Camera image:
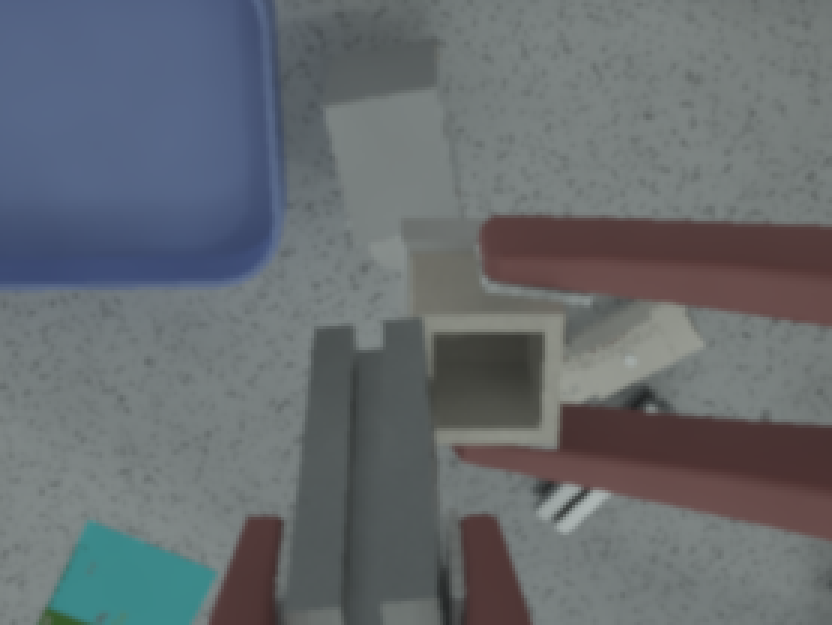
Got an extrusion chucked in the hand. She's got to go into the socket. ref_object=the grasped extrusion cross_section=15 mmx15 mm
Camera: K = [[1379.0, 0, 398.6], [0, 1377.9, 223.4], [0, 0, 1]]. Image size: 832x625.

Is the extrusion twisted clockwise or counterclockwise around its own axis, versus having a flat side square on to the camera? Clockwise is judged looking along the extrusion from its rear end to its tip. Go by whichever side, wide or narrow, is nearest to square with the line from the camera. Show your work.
Across its tip, its midline runs from (321,375) to (428,364)
Square to the camera, that would run from (321,369) to (429,370)
So it's rolled about 8° counterclockwise
=> counterclockwise

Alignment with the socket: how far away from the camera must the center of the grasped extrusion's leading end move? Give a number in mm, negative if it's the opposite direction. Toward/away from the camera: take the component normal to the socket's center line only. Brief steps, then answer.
Tip at (375,369), socket at (487,381)
Gap along the axis ≈ 2.9 mm
Pushed straight in, it lands at (375,359)
Its miss has a component of 28.1 px closer to the camera
Scale that way ≈ 6.19 px/mm
Offset = 28.1 / 6.19 = 4.5 mm
=> +4.5

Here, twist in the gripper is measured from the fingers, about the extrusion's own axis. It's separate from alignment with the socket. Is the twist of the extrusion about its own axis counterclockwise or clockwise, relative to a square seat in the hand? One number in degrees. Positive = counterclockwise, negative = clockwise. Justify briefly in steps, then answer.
Across its tip, its midline runs from (321,375) to (428,364)
Square in the fingers, that would run from (321,369) to (429,369)
So it's rolled about 7° counterclockwise
=> +7

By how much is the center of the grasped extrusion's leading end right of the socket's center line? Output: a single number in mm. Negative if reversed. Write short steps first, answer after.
Tip at (375,369), socket at (487,381)
Gap along the axis ≈ 2.9 mm
Pushed straight in, it lands at (375,359)
Its miss has a component of 110.4 px left
Scale that way ≈ 7.06 px/mm
Offset = 110.4 / 7.06 = 15.6 mm
=> -15.6

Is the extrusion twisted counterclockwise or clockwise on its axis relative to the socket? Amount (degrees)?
counterclockwise, 7°

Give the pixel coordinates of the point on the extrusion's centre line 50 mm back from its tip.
(371,601)

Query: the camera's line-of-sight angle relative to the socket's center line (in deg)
30°

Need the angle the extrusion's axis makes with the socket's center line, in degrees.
0°
